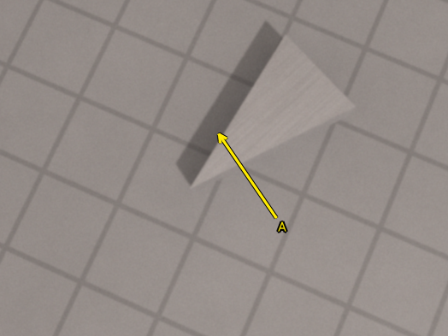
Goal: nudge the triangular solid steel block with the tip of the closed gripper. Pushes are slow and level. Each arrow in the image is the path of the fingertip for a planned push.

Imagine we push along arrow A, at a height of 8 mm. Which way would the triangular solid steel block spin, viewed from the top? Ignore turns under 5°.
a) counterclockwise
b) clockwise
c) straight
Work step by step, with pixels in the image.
The push goes from [275, 217] to [219, 134].
In the image, it goes mostly up.
The center of mass is at [276, 113].
The push's line passes left of the center of mass.
Pushing up, left of the center of mass, turns it clockwise.
Answer: b
